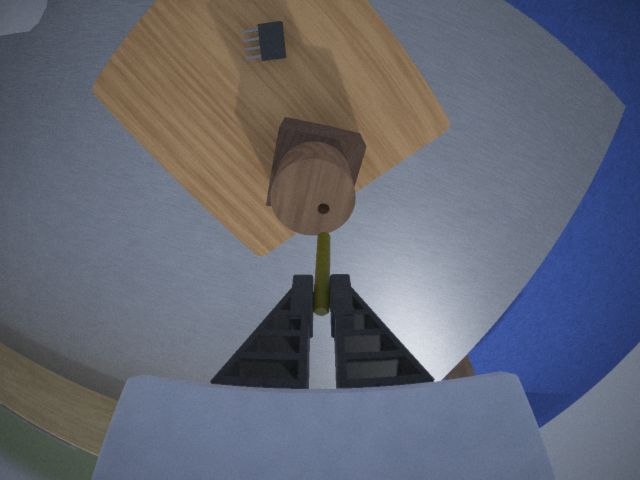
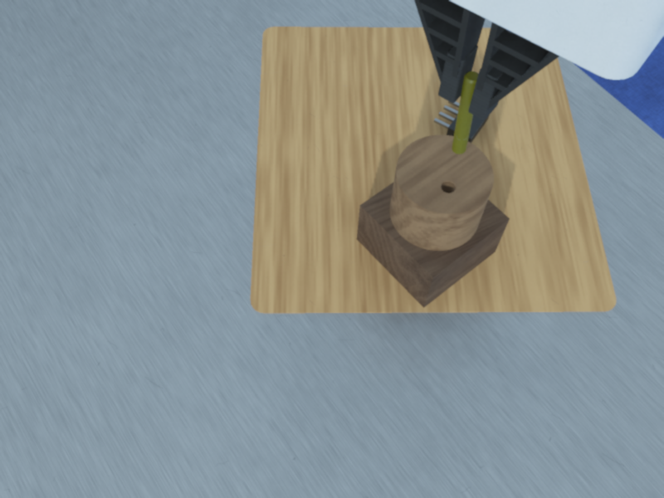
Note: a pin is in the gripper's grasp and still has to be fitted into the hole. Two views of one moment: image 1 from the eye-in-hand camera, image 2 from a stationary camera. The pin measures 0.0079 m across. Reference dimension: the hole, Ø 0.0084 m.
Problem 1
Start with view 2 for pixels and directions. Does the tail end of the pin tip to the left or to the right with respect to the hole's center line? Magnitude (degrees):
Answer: Left, 3°
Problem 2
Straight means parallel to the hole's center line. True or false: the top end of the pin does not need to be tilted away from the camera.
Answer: False
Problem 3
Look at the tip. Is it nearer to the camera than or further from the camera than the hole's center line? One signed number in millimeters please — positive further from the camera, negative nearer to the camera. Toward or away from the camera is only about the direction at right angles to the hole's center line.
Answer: 0
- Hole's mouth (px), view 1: x=323, y=208
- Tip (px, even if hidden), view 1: x=323, y=236
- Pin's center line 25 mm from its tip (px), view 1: x=322, y=263
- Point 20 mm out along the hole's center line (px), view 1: x=323, y=223
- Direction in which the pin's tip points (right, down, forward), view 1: [0.03, -0.60, 0.80]
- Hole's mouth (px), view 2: x=448, y=186
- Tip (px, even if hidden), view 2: x=458, y=149
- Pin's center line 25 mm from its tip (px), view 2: x=464, y=120
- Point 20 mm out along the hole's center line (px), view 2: x=454, y=166
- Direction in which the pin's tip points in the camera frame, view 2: [0.04, 0.48, 0.87]
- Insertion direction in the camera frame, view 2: [-0.02, 0.51, 0.86]
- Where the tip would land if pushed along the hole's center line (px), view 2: x=448, y=186
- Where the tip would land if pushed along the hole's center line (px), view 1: x=323, y=208
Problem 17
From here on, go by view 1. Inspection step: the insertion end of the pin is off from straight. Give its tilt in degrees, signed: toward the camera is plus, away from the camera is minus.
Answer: 3°
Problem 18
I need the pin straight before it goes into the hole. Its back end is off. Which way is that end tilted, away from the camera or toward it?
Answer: Away from the camera.
